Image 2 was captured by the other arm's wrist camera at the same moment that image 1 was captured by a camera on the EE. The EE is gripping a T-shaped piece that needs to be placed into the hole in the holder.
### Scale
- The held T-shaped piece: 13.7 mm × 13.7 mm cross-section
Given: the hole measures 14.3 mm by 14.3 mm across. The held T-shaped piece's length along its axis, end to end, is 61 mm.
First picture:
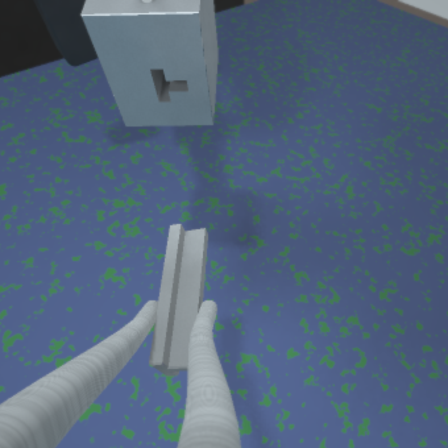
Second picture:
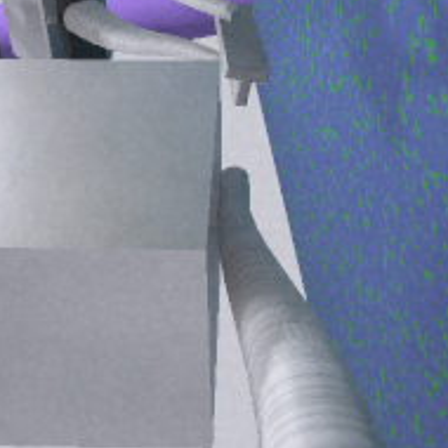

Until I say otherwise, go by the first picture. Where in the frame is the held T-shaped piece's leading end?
(191, 232)
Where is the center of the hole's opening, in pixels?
(171, 86)
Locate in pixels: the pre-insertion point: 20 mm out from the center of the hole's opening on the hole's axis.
(166, 118)
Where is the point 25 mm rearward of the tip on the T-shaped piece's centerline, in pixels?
(186, 281)
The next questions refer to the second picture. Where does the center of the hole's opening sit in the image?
(133, 169)
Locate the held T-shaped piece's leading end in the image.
(244, 87)
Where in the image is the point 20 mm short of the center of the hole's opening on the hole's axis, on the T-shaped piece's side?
(145, 124)
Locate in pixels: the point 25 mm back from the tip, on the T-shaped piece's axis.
(237, 55)
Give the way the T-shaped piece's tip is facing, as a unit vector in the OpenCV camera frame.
[0.08, 0.55, -0.83]
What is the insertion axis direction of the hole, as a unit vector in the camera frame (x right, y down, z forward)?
[-0.02, 0.56, -0.83]
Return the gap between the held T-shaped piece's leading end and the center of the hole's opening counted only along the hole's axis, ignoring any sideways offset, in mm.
58.1 mm
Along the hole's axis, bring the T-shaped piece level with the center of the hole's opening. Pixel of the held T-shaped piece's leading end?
(244, 202)
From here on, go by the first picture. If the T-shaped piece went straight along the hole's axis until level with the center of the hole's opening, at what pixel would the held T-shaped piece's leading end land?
(200, 135)
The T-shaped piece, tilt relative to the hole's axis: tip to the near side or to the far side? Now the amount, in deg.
far side, 5.5°
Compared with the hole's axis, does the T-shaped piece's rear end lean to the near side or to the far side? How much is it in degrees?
near side, 5.5°
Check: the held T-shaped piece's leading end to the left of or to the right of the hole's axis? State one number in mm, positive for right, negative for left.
15.5
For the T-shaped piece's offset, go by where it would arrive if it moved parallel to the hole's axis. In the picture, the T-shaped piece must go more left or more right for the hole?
More left
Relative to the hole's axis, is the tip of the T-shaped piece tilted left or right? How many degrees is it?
right, 1.4°
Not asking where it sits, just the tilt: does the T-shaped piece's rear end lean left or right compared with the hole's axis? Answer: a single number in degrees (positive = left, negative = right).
1.4
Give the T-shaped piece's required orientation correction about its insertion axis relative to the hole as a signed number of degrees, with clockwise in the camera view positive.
11.5°
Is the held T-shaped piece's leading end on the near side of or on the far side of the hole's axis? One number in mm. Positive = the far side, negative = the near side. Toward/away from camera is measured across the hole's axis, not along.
21.4
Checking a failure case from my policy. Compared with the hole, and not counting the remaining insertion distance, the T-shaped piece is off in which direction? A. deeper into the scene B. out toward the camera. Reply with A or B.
A
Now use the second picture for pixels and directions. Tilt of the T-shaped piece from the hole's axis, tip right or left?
right
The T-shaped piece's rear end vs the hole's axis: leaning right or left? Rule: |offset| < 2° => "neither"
left
